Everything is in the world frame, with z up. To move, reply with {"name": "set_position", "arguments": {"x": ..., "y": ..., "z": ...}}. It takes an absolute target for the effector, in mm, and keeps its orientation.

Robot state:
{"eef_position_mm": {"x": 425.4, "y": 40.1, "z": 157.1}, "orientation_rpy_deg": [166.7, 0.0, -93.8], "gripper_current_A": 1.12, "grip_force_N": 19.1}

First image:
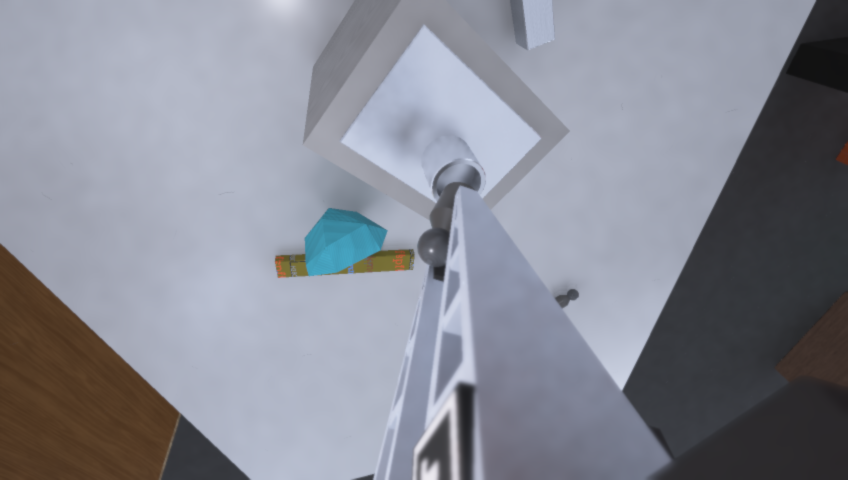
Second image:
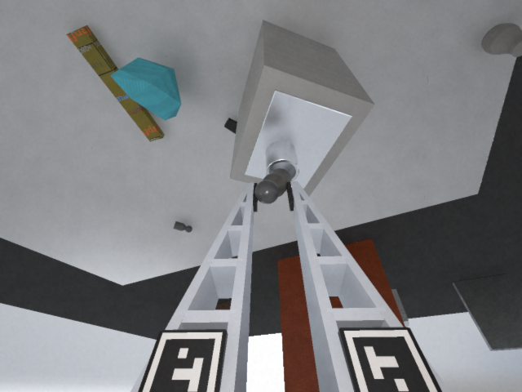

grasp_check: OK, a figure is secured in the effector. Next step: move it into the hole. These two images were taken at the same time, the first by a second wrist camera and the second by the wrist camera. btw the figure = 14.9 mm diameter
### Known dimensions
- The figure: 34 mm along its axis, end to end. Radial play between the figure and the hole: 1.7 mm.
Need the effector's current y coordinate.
40.1 mm

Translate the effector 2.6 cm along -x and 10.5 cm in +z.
{"name": "set_position", "arguments": {"x": 399.4, "y": 40.1, "z": 262.1}}

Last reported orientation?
[166.7, 0.0, -93.8]

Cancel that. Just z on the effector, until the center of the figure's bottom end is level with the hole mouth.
{"name": "set_position", "arguments": {"x": 425.4, "y": 40.1, "z": 150.8}}
